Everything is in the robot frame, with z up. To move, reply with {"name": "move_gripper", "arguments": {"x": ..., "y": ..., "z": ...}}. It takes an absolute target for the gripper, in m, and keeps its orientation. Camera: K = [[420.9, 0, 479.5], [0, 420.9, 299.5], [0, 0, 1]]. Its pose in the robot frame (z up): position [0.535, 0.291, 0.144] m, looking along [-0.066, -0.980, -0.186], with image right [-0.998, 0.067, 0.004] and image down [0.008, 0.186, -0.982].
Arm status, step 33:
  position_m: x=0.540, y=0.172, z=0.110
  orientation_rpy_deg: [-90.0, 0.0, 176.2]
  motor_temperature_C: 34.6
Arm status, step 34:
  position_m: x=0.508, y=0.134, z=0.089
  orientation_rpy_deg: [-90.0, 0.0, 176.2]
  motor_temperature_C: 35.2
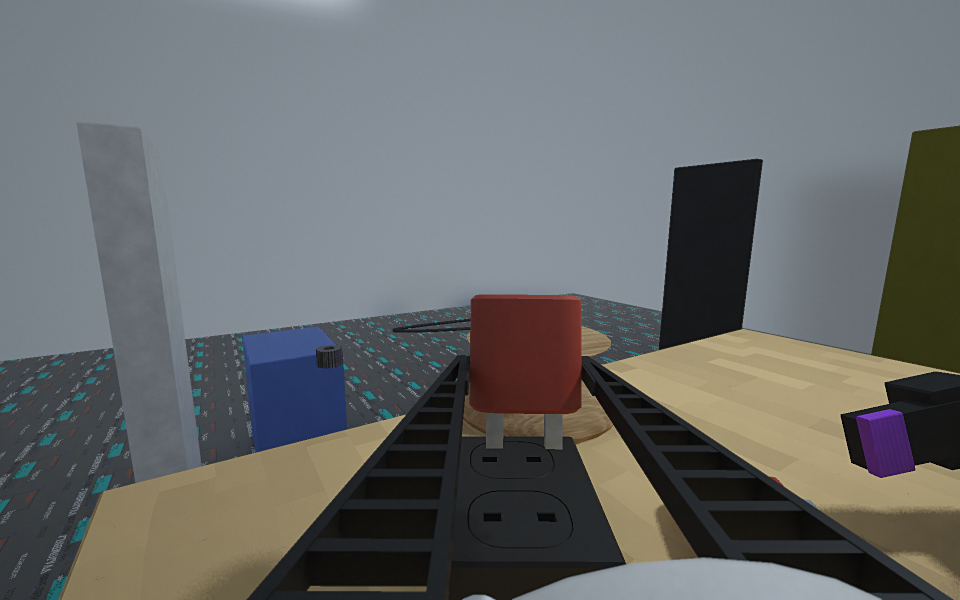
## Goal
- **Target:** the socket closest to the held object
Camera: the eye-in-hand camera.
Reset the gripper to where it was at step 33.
{"name": "move_gripper", "arguments": {"x": 0.540, "y": 0.172, "z": 0.110}}

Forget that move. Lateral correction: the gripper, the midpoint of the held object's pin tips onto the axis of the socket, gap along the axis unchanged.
{"name": "move_gripper", "arguments": {"x": 0.508, "y": 0.128, "z": 0.089}}
